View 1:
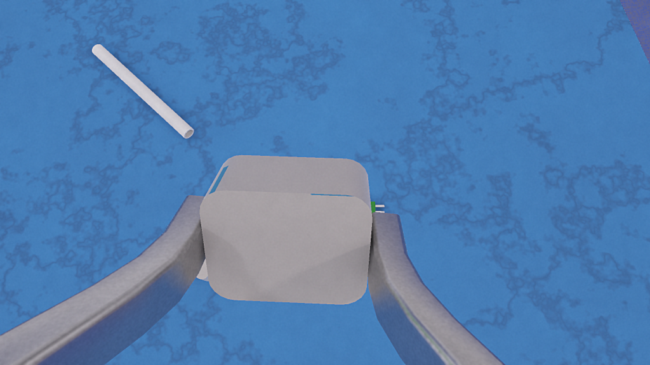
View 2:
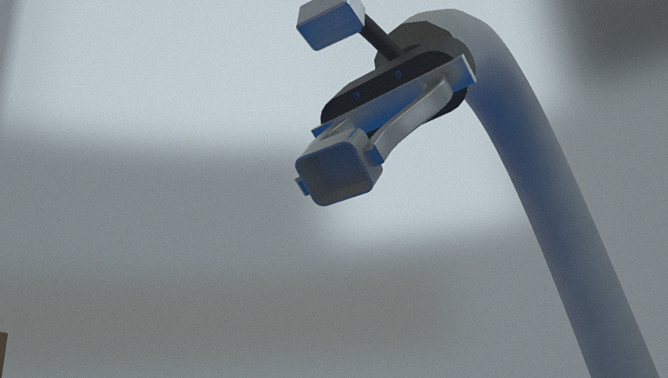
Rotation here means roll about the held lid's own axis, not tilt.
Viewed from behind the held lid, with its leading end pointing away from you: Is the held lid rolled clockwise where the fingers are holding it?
no

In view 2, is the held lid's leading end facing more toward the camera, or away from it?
toward

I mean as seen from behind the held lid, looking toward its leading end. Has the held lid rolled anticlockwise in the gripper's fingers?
yes

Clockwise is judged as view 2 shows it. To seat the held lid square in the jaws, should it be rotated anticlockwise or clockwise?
anticlockwise

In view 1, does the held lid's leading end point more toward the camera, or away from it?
away
